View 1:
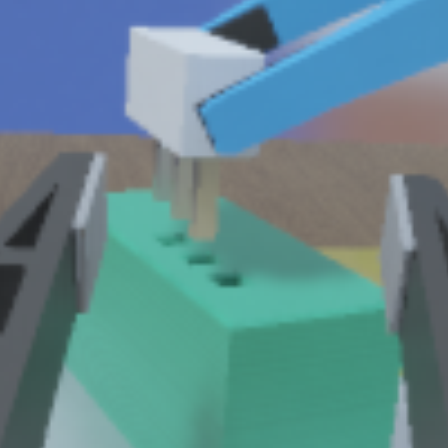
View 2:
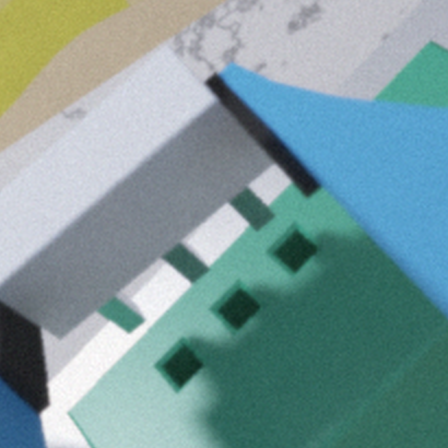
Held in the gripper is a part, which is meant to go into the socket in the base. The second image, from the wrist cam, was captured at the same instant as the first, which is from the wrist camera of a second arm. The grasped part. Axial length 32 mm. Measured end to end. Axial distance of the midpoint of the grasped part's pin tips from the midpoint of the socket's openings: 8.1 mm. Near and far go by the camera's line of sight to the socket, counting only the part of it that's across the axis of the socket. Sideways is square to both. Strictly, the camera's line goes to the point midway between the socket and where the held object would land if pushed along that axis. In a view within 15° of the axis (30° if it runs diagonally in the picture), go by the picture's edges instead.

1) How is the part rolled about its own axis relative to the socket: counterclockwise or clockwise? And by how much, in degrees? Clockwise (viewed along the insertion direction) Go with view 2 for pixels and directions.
Clockwise, 8°
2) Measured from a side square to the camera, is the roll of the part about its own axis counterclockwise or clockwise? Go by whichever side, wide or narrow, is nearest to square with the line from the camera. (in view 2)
Clockwise
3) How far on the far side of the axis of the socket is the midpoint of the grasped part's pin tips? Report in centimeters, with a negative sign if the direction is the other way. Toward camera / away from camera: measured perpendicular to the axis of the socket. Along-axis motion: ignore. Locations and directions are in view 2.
0.40
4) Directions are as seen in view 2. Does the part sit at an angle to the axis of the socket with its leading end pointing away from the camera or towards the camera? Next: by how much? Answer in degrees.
0°
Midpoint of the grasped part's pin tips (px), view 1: (181, 217)
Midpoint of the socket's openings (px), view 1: (200, 258)
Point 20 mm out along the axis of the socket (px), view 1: (206, 151)
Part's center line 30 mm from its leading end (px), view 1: (191, 49)
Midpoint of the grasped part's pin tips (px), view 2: (195, 268)
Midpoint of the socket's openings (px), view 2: (236, 307)
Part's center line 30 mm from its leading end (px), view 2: (85, 173)
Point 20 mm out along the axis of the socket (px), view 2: (171, 250)
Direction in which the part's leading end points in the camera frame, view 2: [0.60, 0.48, 0.64]
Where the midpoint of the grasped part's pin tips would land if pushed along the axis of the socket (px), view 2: (220, 290)
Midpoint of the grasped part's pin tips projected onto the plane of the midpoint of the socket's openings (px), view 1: (179, 260)
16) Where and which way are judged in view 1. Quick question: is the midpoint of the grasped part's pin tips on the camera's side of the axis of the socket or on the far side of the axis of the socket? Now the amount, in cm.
Camera's side, 0.17 cm
